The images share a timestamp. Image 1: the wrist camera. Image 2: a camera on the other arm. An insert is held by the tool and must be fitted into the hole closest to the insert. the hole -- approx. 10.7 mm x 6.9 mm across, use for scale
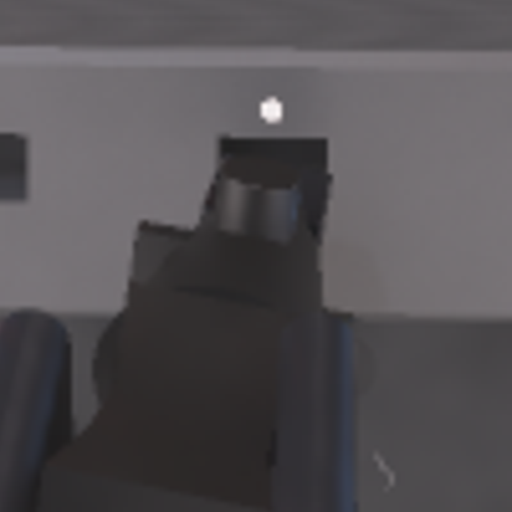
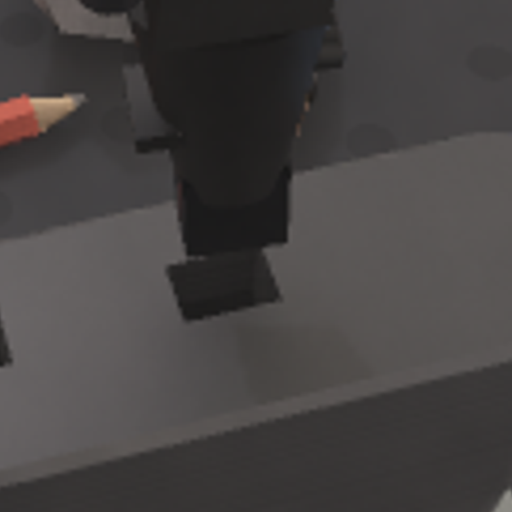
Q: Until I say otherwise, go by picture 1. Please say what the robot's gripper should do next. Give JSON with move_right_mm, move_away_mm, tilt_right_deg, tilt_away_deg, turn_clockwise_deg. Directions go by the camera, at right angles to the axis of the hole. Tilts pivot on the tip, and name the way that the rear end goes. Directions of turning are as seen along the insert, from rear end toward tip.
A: {"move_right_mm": -0.3, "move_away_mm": 1.6, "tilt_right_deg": 5, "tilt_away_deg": 3, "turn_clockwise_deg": -8}
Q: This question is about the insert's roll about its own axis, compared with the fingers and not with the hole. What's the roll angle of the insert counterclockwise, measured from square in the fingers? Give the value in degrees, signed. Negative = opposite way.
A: -8
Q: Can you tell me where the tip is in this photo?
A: (273, 195)
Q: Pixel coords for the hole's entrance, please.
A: (272, 171)
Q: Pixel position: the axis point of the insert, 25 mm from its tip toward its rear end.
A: (233, 316)
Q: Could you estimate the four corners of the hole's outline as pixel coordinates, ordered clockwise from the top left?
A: (216, 136), (327, 138), (327, 206), (216, 205)
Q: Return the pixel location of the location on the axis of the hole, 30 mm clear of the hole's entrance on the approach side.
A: (258, 329)
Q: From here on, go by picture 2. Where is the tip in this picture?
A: (231, 225)
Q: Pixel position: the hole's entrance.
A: (223, 283)
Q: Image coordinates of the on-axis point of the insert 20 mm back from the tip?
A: (230, 101)
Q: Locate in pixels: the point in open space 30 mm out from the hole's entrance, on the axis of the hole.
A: (256, 111)
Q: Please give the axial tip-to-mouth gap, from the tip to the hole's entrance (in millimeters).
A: 8.6
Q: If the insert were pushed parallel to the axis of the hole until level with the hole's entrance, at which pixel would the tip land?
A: (222, 269)
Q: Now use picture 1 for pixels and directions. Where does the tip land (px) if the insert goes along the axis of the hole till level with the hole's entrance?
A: (276, 156)
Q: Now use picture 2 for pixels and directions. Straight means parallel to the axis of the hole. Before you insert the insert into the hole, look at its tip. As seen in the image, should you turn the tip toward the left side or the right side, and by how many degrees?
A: The left side, 6 degrees
